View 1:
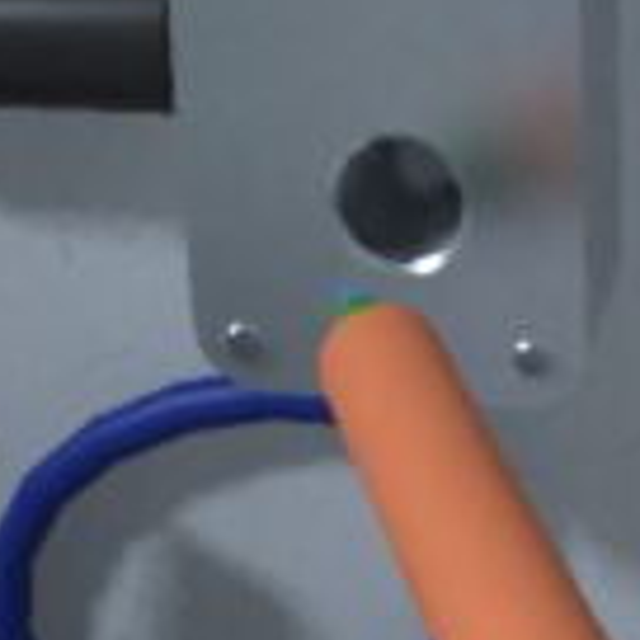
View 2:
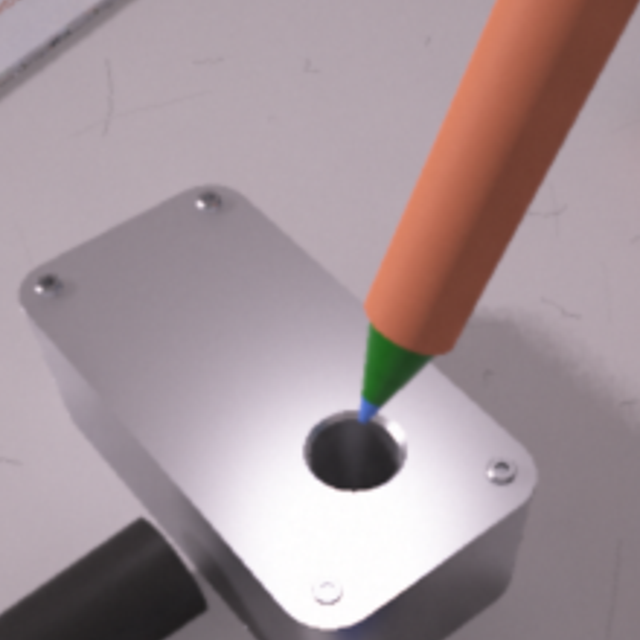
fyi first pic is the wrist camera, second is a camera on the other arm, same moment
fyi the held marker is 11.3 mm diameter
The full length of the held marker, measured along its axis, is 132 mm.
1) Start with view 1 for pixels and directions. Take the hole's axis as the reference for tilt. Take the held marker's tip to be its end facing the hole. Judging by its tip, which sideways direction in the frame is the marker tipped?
Left

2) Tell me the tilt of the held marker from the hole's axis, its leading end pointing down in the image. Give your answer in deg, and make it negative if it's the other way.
-5

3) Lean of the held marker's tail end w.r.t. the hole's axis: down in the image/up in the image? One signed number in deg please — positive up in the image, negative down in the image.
-5

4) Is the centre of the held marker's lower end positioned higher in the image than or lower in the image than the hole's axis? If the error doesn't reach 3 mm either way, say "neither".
lower
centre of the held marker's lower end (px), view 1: (348, 292)
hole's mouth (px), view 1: (397, 204)
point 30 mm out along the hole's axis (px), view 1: (316, 325)
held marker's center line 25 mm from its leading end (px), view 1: (409, 421)
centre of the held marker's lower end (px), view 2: (362, 420)
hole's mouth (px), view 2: (355, 450)
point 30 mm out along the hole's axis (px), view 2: (350, 274)
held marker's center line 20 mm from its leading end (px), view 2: (432, 278)
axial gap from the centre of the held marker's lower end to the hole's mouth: 12.0 mm
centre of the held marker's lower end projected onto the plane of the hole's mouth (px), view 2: (363, 479)
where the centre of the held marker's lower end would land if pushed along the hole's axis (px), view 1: (379, 246)
